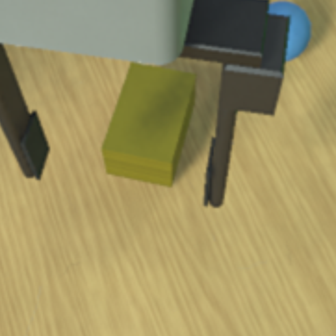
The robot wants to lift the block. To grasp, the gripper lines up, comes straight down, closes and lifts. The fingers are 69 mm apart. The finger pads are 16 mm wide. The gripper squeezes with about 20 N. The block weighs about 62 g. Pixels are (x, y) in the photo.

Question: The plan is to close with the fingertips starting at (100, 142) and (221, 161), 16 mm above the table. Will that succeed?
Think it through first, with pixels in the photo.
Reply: Way in: clear.
The fingers overlap it by 12 mm from their tips.
Width at the pads: 39 mm
Once gripped, the pads press on it head-on.
Weight: about 62 g
Center of mass: (151, 124), 19 mm horizontally from the middle of where it's gripped
The pads can hold that.
Answer: Yes
